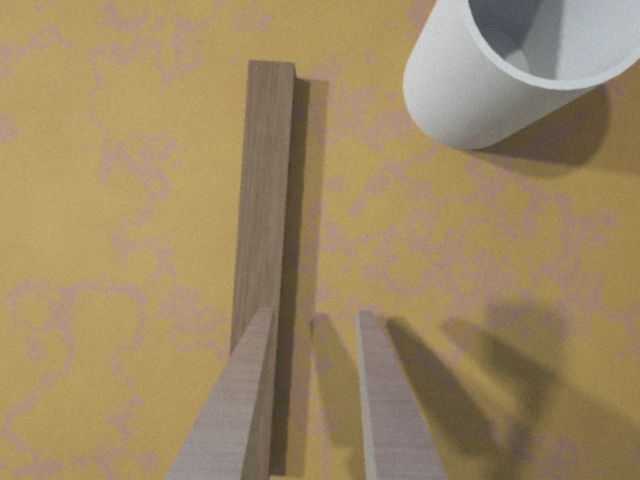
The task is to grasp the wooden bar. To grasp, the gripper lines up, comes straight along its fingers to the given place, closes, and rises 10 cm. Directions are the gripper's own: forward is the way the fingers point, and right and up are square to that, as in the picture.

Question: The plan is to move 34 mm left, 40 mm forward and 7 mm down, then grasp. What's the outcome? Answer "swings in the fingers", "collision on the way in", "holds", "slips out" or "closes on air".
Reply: holds

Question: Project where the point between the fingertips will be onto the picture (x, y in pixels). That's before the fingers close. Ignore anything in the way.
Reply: [261, 265]

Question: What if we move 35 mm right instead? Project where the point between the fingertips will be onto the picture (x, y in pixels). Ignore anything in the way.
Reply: [386, 316]

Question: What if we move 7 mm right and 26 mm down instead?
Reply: [327, 343]

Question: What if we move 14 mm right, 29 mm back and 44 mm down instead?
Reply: [339, 413]

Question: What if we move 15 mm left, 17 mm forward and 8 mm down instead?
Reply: [289, 296]

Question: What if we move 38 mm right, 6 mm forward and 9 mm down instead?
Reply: [387, 318]

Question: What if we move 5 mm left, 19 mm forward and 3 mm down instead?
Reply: [307, 288]

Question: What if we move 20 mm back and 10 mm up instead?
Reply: [314, 339]

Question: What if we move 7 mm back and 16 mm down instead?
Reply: [314, 344]
